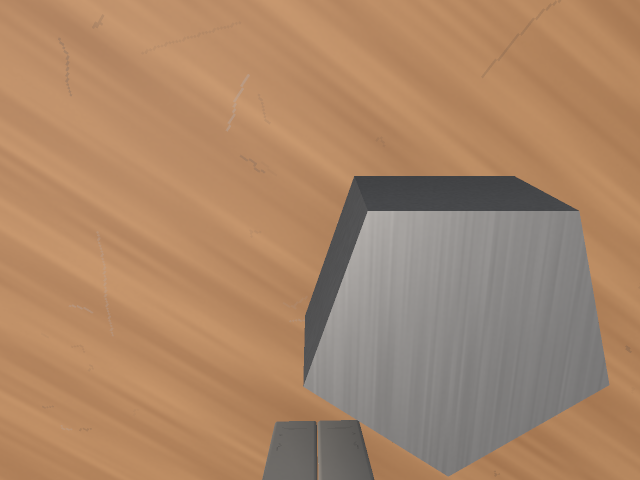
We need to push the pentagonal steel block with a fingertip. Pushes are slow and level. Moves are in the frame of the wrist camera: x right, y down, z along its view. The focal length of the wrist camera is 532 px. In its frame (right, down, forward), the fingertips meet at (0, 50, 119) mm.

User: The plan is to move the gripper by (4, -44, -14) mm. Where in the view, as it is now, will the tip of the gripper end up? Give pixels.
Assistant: (339, 270)

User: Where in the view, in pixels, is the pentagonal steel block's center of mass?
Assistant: (442, 306)

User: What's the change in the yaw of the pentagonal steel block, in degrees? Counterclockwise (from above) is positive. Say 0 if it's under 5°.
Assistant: -44
